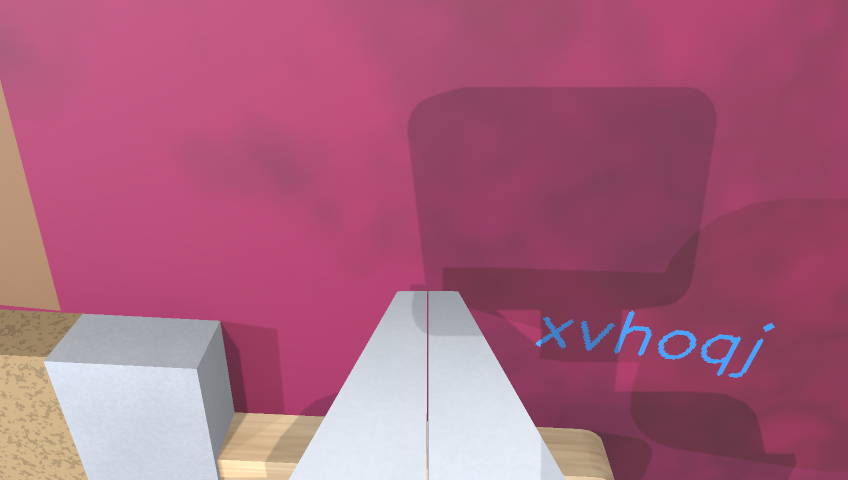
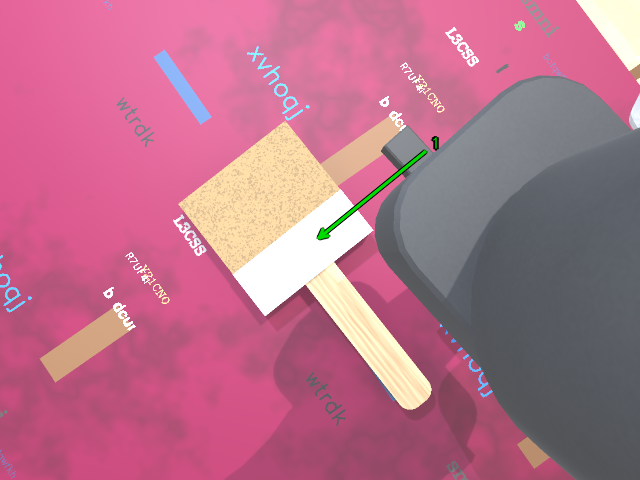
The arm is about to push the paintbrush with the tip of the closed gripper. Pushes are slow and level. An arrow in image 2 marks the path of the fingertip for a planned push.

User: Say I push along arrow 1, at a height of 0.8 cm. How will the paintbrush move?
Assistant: It slides along with almost no turn.

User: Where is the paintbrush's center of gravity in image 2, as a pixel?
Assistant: (304, 253)
